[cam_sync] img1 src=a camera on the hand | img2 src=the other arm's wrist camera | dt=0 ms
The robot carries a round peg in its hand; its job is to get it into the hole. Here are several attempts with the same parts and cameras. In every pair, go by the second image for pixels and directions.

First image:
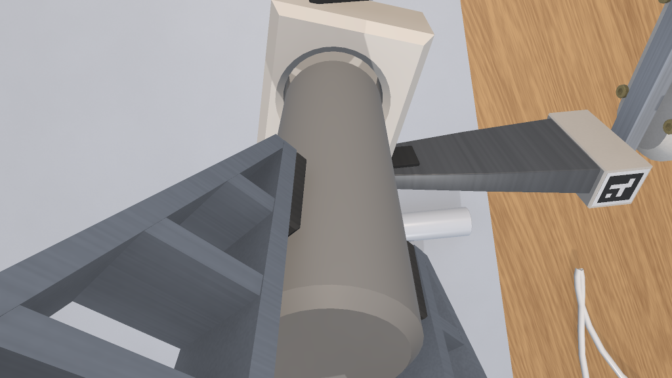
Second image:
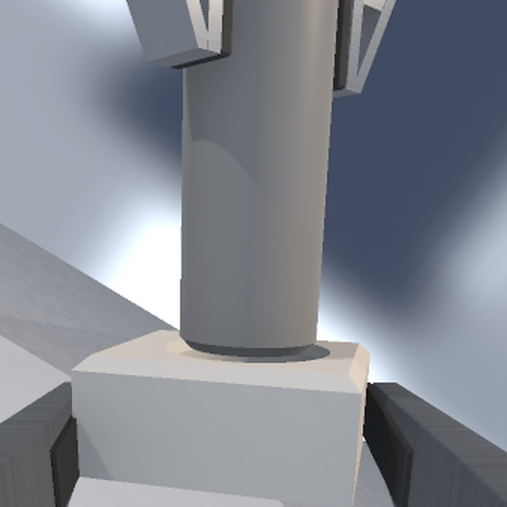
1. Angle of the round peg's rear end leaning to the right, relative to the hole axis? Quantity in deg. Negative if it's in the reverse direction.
0

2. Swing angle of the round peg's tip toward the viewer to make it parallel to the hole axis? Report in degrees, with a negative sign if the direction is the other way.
0
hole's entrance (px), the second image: (247, 348)
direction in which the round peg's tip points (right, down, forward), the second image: [-0.03, 0.97, 0.24]

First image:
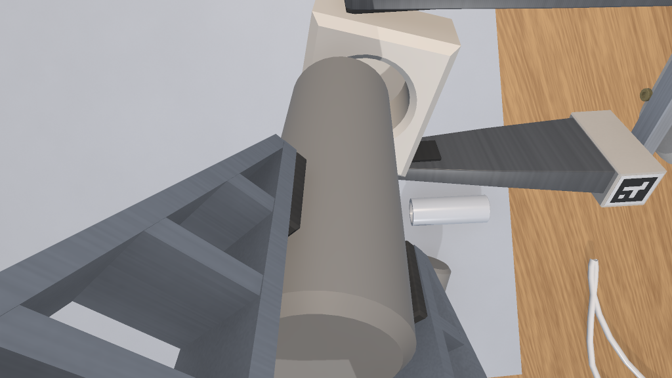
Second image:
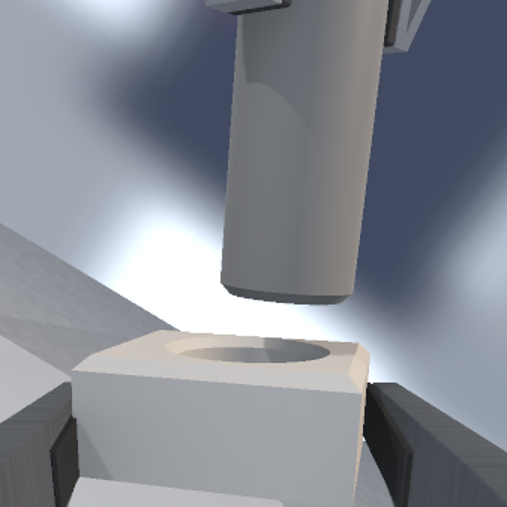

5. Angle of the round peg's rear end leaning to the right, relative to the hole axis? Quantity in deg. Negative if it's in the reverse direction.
2

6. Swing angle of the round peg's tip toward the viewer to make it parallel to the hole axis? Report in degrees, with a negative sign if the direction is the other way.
2
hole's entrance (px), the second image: (247, 348)
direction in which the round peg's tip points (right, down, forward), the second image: [-0.07, 0.96, 0.27]

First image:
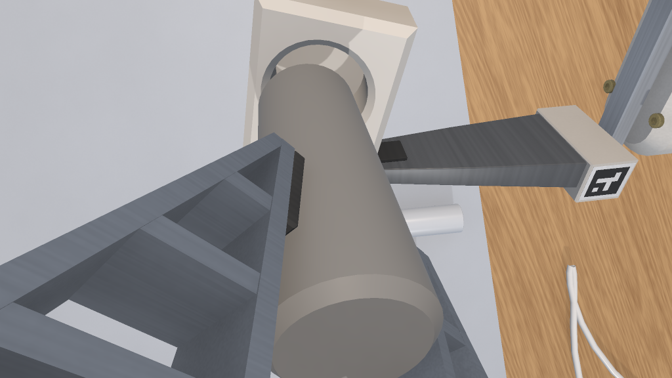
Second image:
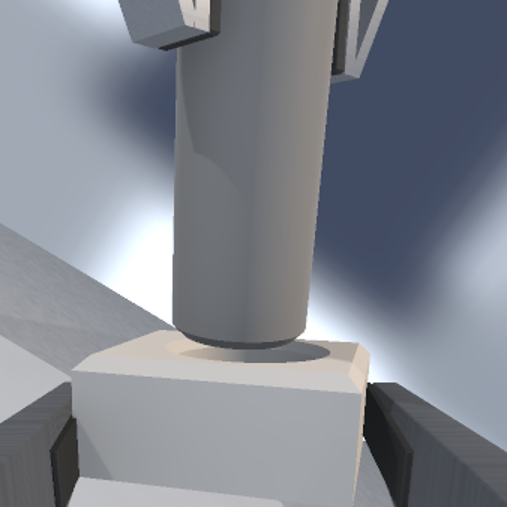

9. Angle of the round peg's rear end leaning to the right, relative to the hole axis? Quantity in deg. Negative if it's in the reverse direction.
1

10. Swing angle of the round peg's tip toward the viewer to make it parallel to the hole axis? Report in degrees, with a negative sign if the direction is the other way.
8
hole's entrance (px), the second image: (247, 348)
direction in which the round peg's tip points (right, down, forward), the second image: [-0.05, 0.92, 0.38]
